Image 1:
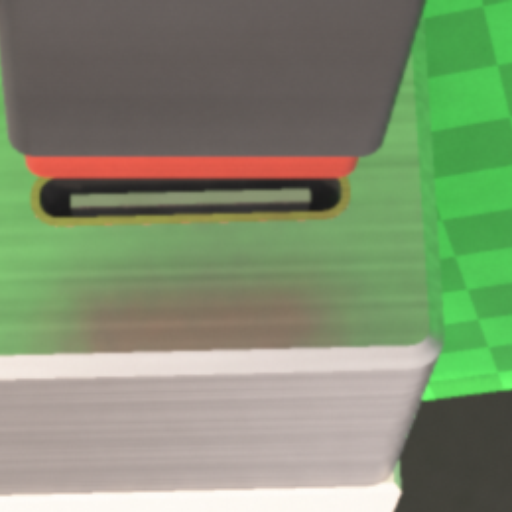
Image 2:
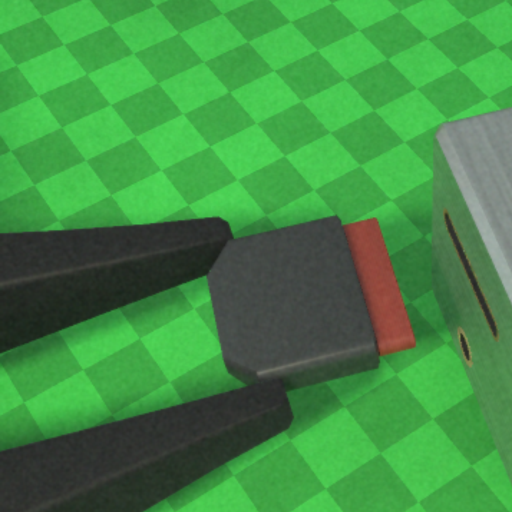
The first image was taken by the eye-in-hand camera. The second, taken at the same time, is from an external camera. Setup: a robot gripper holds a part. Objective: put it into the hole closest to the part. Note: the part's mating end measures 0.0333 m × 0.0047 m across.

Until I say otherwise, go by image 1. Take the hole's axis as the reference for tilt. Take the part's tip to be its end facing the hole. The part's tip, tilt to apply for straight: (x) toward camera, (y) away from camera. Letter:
y

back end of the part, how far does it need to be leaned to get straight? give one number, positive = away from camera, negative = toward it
-2.4°

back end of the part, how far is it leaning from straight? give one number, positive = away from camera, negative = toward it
+2.4°

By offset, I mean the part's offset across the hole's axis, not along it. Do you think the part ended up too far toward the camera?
Yes

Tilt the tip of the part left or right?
Right
